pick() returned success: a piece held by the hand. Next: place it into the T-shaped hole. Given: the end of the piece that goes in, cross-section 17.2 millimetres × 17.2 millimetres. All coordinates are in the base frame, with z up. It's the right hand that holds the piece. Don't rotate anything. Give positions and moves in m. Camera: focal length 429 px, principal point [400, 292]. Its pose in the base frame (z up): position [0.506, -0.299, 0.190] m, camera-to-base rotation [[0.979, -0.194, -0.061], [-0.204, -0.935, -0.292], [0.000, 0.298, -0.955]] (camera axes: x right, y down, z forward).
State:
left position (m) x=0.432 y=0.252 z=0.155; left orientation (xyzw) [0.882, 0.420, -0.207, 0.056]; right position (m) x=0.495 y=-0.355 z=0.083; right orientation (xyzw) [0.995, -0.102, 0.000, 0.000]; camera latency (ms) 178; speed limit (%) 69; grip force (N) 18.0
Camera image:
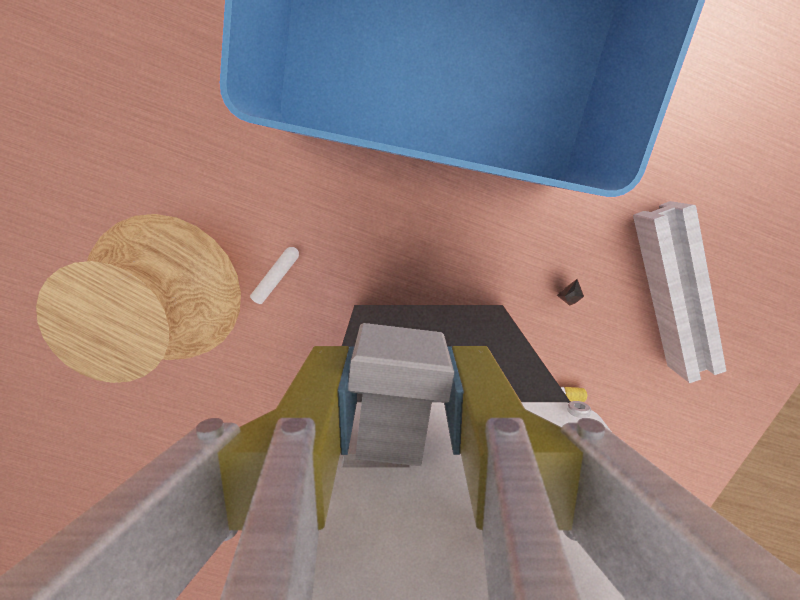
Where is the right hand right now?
x=0.495 y=-0.355 z=0.083

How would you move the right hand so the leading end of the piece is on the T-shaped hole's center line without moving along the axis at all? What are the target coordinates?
x=0.492 y=-0.354 z=0.083
